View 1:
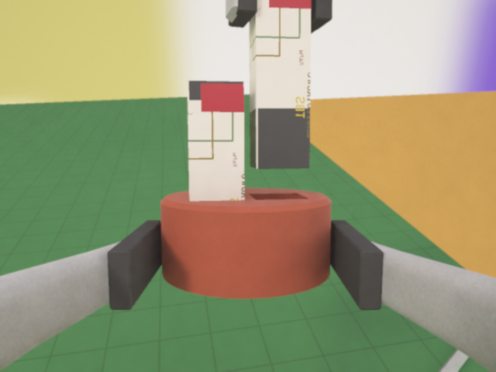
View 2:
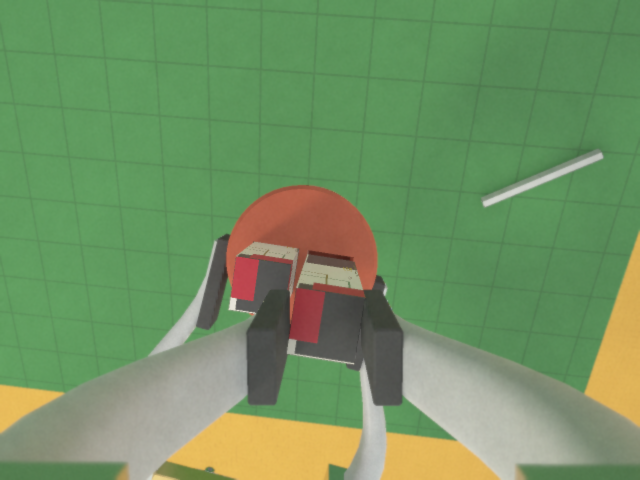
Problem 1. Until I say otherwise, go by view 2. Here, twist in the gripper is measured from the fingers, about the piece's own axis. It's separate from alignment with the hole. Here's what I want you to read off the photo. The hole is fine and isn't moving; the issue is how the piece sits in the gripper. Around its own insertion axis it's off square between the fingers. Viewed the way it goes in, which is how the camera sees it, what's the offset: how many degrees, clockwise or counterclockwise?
9 degrees clockwise
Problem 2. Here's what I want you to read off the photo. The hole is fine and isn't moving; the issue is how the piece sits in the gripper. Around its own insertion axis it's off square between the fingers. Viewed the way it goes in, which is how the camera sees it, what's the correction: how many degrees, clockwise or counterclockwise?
9 degrees counterclockwise
